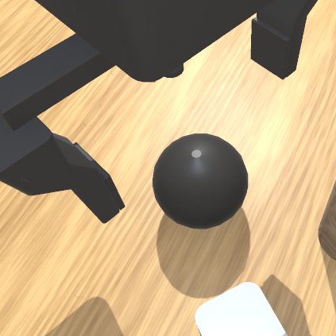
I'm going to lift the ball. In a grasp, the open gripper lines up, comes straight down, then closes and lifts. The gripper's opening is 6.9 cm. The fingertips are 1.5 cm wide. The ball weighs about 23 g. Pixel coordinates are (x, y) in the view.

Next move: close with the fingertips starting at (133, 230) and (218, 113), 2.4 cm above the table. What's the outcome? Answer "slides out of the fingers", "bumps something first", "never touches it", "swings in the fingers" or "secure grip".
secure grip
